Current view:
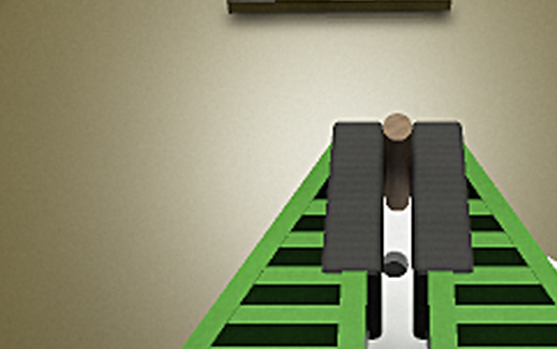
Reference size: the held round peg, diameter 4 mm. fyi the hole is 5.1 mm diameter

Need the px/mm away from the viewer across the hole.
5.1
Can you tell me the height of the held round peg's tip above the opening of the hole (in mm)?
19.1
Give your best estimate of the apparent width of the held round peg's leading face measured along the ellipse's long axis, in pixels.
25
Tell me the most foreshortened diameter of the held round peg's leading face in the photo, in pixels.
23
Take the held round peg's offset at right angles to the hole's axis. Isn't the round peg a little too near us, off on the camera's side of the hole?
No
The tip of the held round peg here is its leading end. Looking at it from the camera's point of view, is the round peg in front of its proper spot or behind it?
behind
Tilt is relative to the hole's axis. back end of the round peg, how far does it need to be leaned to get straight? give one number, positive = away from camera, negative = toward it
+10°
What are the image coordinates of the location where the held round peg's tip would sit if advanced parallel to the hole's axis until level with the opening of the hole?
[394, 252]
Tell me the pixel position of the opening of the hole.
[394, 264]
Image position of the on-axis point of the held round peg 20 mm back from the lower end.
[397, 156]
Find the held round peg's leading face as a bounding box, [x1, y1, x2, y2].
[385, 188, 409, 211]
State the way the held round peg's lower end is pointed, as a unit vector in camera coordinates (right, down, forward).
[0.00, 0.40, 0.92]
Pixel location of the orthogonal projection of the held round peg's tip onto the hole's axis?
[398, 212]
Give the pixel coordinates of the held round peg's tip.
[397, 200]
